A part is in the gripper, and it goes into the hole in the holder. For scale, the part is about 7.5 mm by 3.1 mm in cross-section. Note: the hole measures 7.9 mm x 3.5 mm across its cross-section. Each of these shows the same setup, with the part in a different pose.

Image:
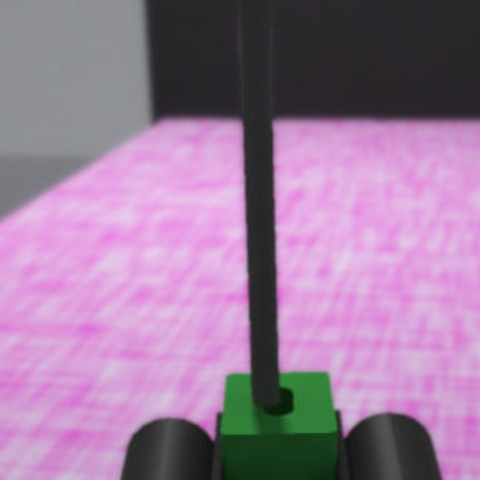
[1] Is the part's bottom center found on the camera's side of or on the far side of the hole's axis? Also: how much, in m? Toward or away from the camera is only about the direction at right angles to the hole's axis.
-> far side, 0.0001 m

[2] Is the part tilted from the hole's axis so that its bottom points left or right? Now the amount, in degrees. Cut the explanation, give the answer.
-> 0.0 degrees

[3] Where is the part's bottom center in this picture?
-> (265, 393)

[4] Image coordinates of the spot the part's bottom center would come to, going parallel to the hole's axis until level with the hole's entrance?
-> (265, 400)

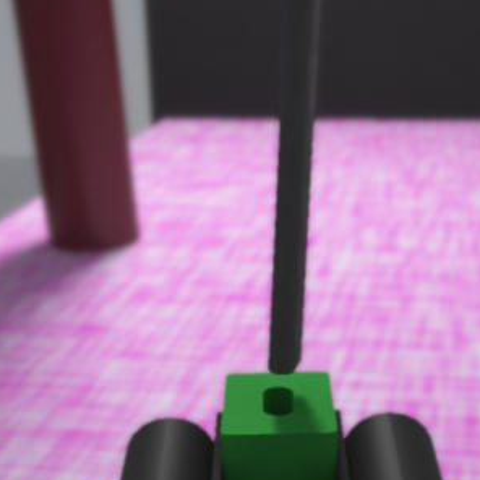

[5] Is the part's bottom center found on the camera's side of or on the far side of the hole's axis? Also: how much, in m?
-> far side, 0.0016 m

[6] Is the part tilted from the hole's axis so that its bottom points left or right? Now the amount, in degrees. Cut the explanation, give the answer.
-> left, 4.0 degrees

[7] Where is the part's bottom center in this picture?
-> (284, 365)

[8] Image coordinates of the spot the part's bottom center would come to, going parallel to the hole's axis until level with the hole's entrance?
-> (285, 395)

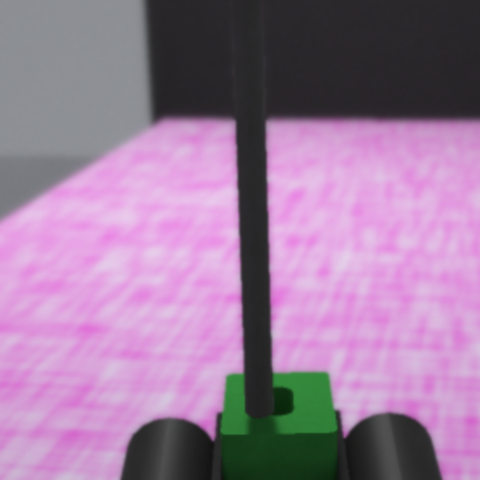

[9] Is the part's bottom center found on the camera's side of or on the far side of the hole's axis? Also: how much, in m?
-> camera's side, 0.0048 m

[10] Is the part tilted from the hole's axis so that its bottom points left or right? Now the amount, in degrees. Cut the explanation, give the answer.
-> 0.0 degrees

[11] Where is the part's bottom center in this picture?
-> (259, 404)

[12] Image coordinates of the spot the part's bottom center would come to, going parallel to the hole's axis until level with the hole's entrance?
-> (259, 419)

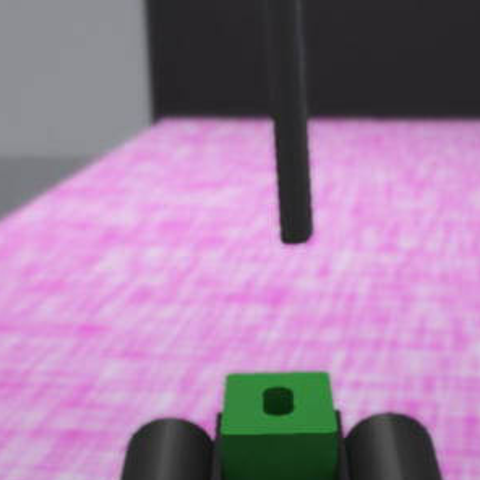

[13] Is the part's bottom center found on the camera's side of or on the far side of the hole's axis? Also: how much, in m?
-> far side, 0.0010 m

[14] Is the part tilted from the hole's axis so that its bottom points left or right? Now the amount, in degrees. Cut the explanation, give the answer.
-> right, 2.3 degrees

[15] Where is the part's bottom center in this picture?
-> (297, 238)

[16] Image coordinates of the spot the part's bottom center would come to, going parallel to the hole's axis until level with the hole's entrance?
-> (300, 396)

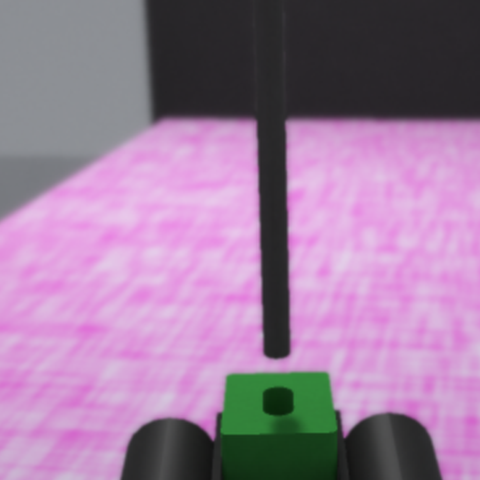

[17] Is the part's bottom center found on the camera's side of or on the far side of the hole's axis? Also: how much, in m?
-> 0.0000 m

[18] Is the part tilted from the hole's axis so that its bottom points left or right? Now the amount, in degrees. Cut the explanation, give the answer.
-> 0.0 degrees

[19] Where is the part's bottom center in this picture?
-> (276, 347)

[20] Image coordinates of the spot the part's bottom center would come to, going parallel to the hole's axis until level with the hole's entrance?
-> (278, 400)

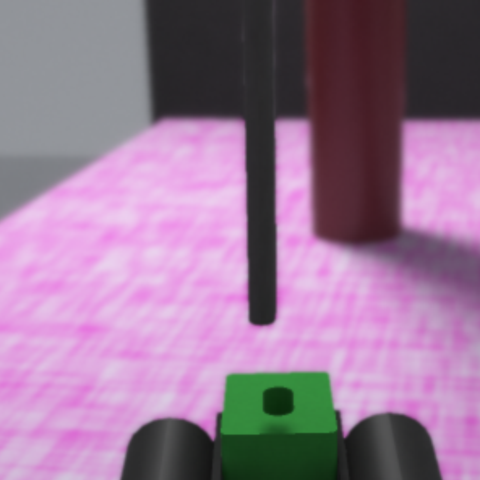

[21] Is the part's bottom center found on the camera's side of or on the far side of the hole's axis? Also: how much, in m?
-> far side, 0.0019 m

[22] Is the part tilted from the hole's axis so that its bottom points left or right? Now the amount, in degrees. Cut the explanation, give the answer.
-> left, 0.8 degrees

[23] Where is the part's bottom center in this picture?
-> (263, 315)

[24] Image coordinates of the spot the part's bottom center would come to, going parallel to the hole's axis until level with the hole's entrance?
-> (265, 394)
